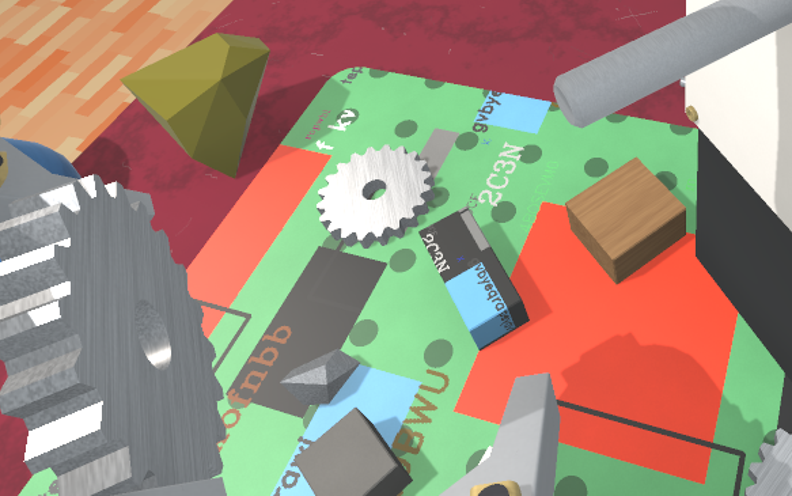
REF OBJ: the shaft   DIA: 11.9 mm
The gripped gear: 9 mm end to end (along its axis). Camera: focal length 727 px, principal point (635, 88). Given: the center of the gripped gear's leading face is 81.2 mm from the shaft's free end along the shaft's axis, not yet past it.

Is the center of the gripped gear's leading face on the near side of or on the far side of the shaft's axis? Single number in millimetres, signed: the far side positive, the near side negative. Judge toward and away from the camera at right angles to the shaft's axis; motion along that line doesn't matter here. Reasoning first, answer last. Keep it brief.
Leading end at (153, 334), shaft at (563, 105)
Gap along the axis ≈ 81.2 mm
Pushed straight on, it lands at (576, 123)
Its miss has a component of 3.2 px to the near side
Scale that way ≈ 1.11 px/mm
Offset = 3.2 / 1.11 = 2.9 mm
Answer: -2.9
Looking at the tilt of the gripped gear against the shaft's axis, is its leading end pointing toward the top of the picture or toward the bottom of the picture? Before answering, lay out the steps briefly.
Leading end at (153, 334)
10 mm back along its center line: (86, 361)
If it were straight, that would be at (88, 366)
The difference has a component of 6.0 px toward the top of the picture
At about 6.12 px/mm, that's 6.0 / 6.12 = 1.0 mm
Its back end leans asin(1.0 / 10) = 6° that way, so its leading end points toward the bottom of the picture
Answer: Down
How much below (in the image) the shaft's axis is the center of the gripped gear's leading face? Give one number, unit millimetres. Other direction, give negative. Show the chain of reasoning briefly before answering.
Leading end at (153, 334), shaft at (563, 105)
Gap along the axis ≈ 81.2 mm
Pushed straight on, it lands at (576, 123)
Its miss has a component of 21.4 px toward the bottom of the picture
Scale that way ≈ 4.87 px/mm
Offset = 21.4 / 4.87 = 4.4 mm
Answer: +4.4
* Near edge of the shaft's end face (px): (568, 102)
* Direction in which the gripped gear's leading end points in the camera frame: [0.89, -0.33, 0.31]
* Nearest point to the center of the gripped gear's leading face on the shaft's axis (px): (147, 308)
